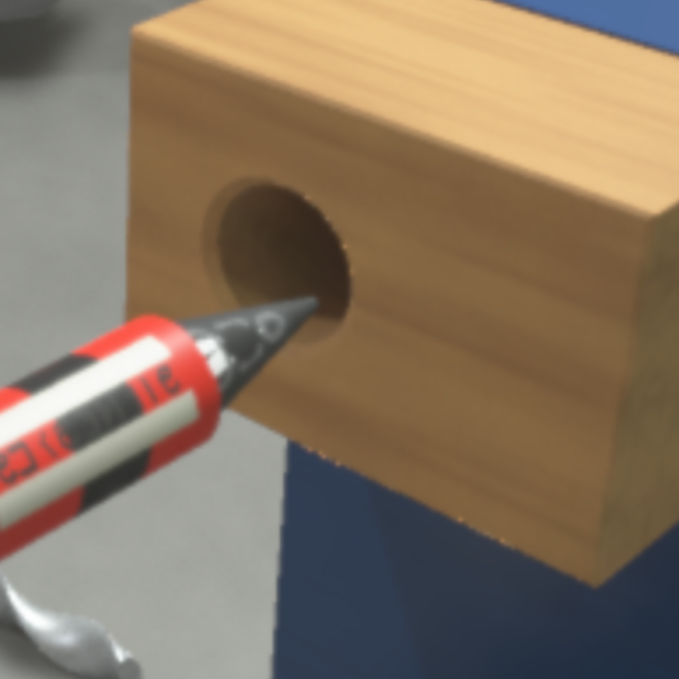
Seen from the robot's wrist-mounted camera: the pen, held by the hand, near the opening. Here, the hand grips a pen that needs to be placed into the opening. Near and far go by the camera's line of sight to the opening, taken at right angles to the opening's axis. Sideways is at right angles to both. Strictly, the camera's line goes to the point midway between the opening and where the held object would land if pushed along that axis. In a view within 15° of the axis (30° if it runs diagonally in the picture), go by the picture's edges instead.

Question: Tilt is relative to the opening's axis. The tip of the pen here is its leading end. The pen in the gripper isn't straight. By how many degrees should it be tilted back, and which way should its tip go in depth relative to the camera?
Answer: 3°, tip away from the camera
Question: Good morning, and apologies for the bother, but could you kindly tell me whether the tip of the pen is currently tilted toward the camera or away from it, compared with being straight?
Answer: Toward
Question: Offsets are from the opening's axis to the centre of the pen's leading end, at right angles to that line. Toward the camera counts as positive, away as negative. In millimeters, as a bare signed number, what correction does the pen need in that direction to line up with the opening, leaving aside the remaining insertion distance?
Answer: -12.7
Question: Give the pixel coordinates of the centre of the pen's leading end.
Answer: (313, 303)
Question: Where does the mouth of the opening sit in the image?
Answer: (275, 269)
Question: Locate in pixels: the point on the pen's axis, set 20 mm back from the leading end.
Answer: (130, 403)
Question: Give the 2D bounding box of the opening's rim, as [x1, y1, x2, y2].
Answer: [210, 188, 344, 348]
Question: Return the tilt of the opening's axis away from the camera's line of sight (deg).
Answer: 45
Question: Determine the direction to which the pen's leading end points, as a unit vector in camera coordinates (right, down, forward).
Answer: [0.73, -0.36, 0.59]
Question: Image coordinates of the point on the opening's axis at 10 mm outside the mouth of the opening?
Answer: (198, 310)
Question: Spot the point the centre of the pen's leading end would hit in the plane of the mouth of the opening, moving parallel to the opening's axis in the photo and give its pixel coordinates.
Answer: (396, 257)
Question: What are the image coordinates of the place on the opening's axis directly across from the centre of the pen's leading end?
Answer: (192, 313)
